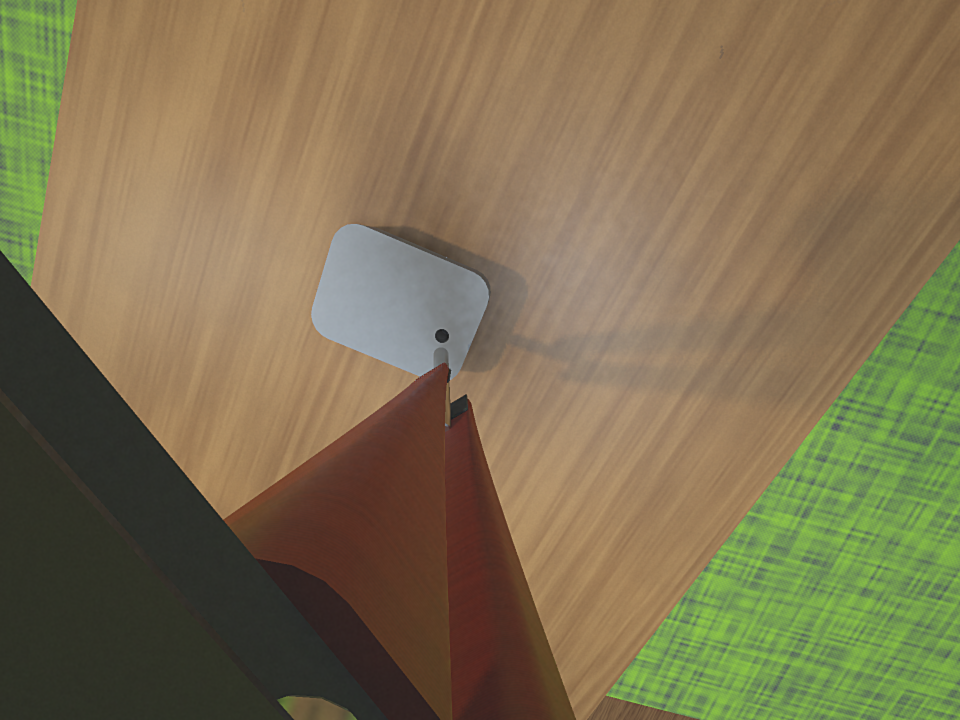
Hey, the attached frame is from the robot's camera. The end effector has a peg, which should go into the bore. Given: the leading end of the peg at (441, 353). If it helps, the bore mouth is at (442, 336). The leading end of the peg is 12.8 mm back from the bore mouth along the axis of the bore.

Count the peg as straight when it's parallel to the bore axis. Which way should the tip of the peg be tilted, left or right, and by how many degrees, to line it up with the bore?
Right, 9 degrees

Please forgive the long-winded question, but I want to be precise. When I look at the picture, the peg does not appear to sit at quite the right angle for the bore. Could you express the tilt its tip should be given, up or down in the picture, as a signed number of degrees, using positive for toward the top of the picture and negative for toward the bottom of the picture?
-16°

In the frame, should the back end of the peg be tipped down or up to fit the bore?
up

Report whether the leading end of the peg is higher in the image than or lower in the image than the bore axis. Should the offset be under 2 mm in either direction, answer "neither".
Lower

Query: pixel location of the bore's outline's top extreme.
(441, 328)

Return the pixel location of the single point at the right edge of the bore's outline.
(449, 336)

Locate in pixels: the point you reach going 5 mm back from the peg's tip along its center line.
(441, 360)

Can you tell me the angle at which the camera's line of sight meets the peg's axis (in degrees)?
30

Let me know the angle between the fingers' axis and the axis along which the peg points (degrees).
20

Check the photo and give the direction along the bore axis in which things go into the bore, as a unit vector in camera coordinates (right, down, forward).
[0.07, -0.25, 0.96]

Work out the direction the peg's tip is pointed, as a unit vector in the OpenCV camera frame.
[-0.09, -0.51, 0.86]

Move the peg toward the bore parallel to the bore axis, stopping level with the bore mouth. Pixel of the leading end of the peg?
(446, 345)

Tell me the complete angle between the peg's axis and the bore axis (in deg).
18
